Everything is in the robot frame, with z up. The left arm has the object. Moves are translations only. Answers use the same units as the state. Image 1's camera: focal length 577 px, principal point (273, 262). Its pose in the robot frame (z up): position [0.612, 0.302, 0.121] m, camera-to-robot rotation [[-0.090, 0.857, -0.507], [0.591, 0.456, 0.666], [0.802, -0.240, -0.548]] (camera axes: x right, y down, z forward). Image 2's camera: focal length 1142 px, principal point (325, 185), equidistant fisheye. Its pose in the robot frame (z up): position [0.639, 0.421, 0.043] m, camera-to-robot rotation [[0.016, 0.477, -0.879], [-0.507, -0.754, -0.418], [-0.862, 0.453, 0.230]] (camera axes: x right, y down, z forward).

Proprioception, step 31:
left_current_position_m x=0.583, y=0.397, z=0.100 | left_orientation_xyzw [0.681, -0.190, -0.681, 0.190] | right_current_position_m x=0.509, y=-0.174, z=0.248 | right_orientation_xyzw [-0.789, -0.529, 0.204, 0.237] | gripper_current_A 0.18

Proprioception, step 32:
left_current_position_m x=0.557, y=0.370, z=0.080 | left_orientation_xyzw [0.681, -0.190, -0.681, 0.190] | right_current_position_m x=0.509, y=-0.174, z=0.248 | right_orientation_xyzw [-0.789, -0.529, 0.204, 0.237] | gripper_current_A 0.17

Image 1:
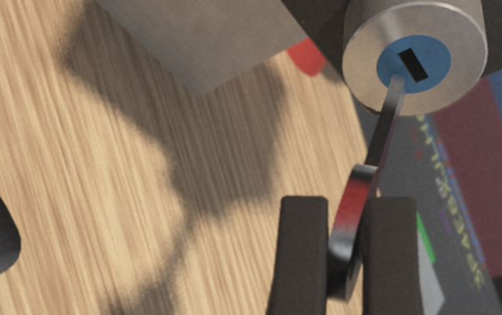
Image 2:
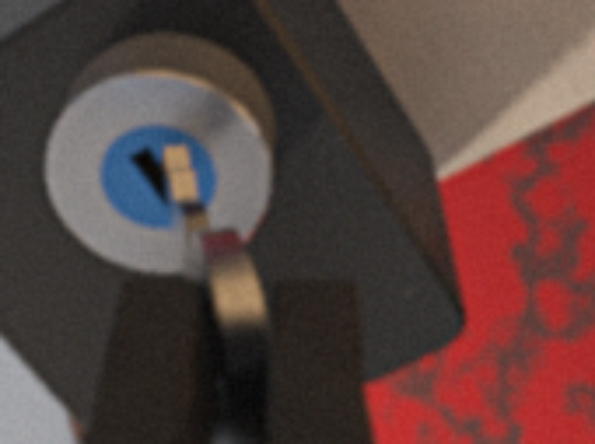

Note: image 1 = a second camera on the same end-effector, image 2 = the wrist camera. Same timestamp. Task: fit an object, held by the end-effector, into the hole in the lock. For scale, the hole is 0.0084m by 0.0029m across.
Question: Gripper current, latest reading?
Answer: 0.17 A
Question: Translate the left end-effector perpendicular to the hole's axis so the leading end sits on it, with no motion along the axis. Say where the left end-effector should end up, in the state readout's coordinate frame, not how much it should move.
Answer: x=0.557, y=0.369, z=0.083
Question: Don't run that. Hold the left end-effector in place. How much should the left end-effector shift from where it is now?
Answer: x=0.000, y=0.000, z=0.000
